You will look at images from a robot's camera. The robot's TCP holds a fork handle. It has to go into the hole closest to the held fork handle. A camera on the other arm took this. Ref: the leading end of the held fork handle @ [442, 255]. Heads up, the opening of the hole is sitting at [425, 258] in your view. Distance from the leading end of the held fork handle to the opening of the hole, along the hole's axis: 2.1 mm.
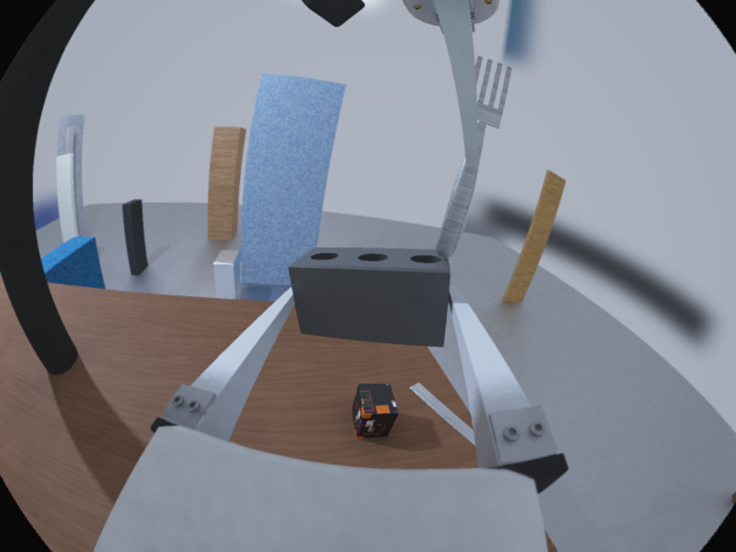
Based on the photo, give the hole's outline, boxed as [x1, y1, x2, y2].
[410, 255, 441, 263]
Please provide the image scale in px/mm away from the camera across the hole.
0.6
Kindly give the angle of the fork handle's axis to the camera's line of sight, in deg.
78°
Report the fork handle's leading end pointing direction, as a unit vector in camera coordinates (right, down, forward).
[-0.24, 0.90, 0.36]
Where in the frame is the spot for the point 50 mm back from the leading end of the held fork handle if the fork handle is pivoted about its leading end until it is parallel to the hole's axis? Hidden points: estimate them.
[444, 157]
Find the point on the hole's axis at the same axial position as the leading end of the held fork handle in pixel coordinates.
[425, 255]
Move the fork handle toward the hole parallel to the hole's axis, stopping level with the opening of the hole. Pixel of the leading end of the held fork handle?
[442, 259]
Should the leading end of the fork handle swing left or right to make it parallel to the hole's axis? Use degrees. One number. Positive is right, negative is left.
+16
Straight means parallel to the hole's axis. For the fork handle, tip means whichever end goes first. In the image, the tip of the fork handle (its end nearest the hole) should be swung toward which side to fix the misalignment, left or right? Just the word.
right
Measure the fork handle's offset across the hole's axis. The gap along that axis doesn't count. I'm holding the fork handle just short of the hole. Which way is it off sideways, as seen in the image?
Right.
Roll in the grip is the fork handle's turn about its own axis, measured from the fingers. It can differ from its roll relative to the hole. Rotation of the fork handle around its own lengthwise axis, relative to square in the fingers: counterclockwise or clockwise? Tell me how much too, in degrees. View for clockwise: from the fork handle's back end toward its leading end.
counterclockwise, 10°
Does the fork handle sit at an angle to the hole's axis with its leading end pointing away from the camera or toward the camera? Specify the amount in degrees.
toward, 4°
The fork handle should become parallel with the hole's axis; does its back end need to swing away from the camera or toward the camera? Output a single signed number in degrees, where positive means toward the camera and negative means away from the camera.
+4
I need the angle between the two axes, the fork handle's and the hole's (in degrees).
16°
